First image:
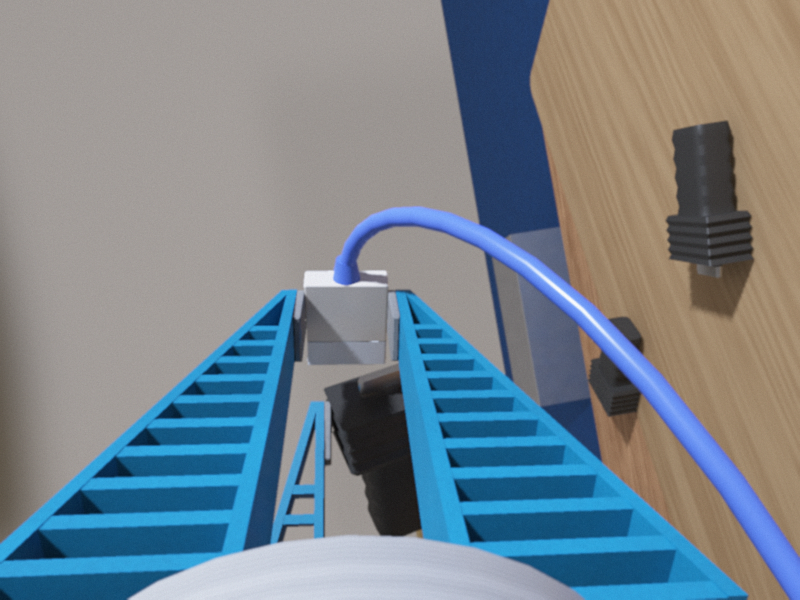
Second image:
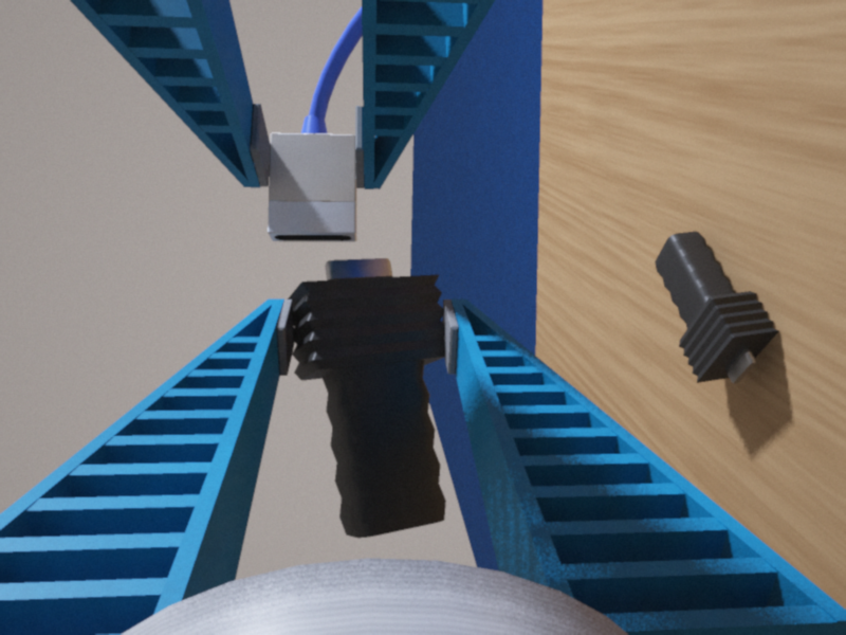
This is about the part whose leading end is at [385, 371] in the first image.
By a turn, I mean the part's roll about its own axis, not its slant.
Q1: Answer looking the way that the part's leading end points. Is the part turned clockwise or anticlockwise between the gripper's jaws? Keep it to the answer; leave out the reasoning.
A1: Clockwise
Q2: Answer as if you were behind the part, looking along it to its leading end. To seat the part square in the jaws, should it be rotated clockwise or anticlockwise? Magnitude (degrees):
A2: 18 degrees anticlockwise
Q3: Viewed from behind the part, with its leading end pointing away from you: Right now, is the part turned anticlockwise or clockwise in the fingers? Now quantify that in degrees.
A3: 18 degrees clockwise
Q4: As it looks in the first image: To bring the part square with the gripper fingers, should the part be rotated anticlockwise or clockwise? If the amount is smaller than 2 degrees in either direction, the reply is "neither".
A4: Clockwise
